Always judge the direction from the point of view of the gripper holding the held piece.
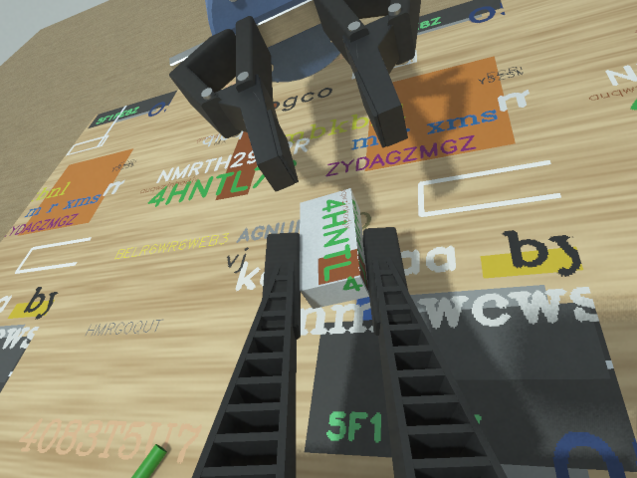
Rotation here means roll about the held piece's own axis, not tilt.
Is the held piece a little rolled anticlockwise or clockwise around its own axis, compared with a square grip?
Anticlockwise
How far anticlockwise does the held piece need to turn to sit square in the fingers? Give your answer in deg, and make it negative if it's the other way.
-17
